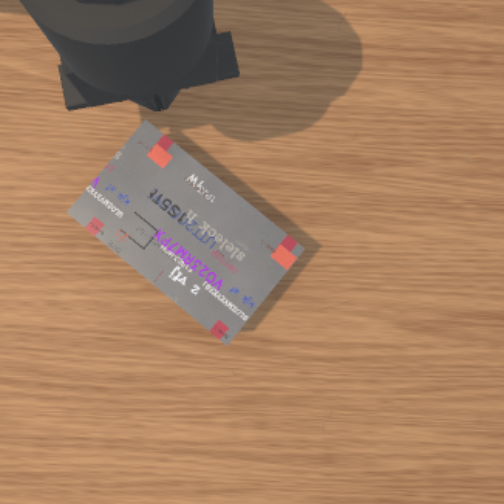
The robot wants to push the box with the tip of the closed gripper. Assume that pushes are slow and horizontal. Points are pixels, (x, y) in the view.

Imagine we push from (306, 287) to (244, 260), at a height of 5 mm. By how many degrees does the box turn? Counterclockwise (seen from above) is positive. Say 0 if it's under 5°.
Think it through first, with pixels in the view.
In the view, it goes mostly left.
The center of mass is at (187, 232).
The push's line passes through the center of mass.
Pushing left, through the center of mass, slides it with almost no turn.
Answer: 0
